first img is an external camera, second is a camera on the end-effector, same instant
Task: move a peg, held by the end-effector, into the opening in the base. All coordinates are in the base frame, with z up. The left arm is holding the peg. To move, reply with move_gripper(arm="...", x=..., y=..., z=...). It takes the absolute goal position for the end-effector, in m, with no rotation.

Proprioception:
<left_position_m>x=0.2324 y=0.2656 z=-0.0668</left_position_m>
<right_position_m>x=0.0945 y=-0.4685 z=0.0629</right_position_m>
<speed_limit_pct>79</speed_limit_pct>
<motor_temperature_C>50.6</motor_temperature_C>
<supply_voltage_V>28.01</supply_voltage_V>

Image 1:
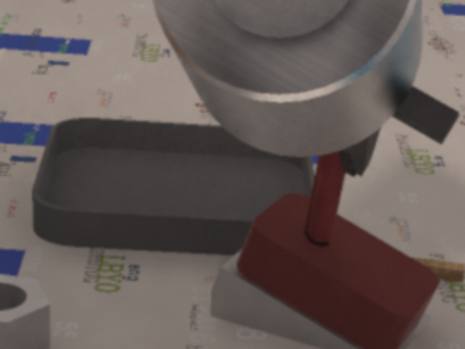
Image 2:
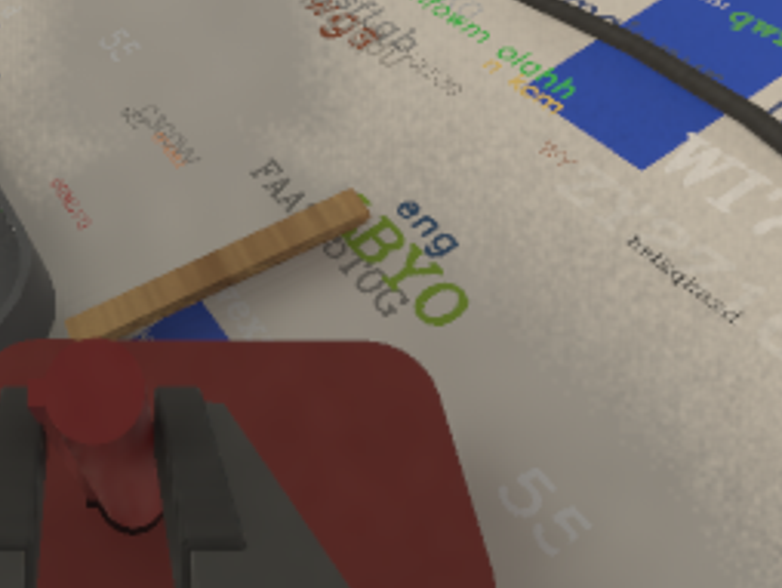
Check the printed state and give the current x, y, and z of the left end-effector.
x=0.2324 y=0.2656 z=-0.0668
